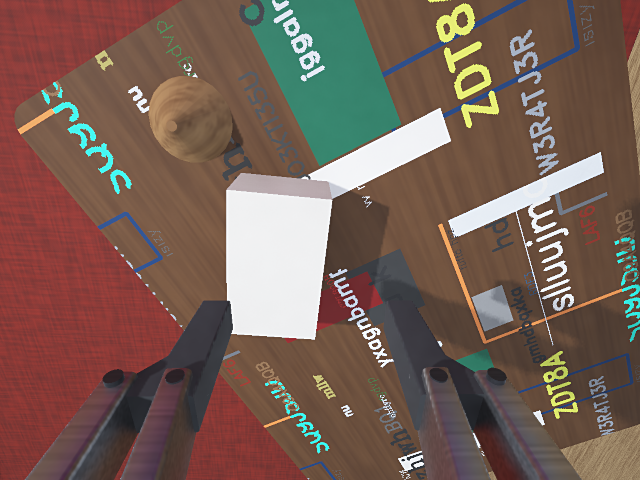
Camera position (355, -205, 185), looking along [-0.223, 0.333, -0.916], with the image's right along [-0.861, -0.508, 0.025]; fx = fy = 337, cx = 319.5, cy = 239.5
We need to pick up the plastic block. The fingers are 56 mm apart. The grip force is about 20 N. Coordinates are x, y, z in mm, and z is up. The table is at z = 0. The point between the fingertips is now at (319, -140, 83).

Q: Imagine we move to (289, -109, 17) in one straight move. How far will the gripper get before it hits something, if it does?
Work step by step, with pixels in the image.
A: Path of the gripper's tip: (308, 315) to (326, 306)
Height above the table: 83 mm to 17 mm
After 58 mm, a finger hits the plastic block at (251, 299).
Answer: About 58 mm

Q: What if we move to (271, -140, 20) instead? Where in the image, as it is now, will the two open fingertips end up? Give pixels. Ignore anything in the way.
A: (332, 282) and (430, 282)

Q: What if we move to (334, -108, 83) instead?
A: (160, 359) and (305, 358)

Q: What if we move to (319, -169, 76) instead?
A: (270, 244) and (427, 245)

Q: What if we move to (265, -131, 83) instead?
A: (342, 384) and (477, 384)
